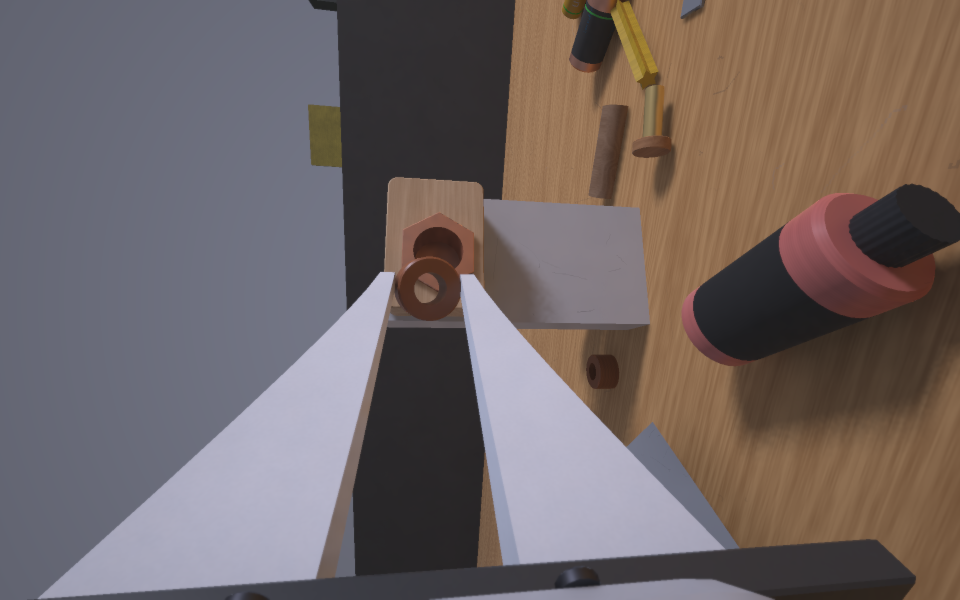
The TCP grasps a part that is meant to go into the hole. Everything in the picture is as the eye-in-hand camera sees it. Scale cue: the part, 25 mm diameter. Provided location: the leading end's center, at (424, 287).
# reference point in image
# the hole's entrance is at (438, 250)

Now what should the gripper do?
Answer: Tilt the part's rear end 11° to the left and 14° toward the top of the picture, pivoting on its leading end. Shift the part 6.4 mm to the right and 27.9 mm toward the top of the picture. Then guide it straight in.

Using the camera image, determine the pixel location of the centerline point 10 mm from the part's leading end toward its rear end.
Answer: (428, 288)

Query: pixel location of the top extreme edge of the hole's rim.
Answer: (439, 226)

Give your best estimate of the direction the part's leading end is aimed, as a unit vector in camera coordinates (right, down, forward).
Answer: [-0.32, -0.05, 0.95]

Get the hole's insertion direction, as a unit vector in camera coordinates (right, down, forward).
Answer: [-0.14, 0.20, 0.97]

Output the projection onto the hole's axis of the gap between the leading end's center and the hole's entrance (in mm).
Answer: 33.6 mm

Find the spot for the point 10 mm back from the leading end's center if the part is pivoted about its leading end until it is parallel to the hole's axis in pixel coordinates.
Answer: (424, 282)

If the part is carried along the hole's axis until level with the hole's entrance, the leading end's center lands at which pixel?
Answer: (424, 303)
